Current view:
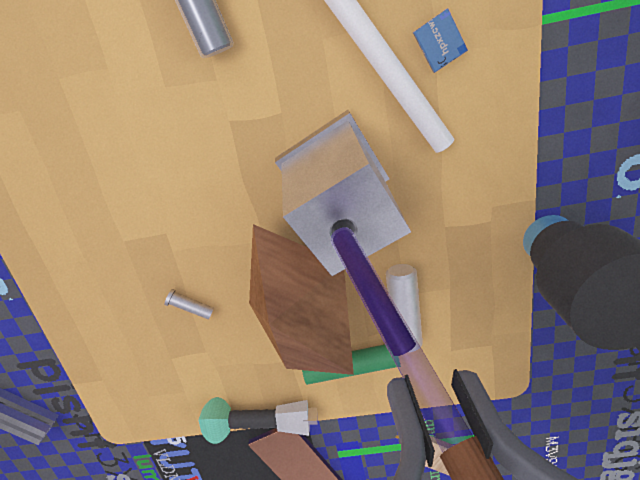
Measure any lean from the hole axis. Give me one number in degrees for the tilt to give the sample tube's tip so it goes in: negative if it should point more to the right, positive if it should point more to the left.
-12°
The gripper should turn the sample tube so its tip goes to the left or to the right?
So the tip goes to the right.
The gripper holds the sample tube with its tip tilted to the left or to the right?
The tip is tilted to the left.
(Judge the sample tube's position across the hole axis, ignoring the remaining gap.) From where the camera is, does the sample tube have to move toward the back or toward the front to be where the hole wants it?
back
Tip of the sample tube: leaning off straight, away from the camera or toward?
Toward
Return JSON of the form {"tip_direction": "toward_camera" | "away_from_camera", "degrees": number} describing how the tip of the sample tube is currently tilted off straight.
{"tip_direction": "toward_camera", "degrees": 18}
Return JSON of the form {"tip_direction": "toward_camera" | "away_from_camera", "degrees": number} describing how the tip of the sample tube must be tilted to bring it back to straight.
{"tip_direction": "away_from_camera", "degrees": 18}
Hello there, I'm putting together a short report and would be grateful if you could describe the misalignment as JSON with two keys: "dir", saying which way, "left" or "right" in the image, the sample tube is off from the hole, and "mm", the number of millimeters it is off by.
{"dir": "left", "mm": 1}
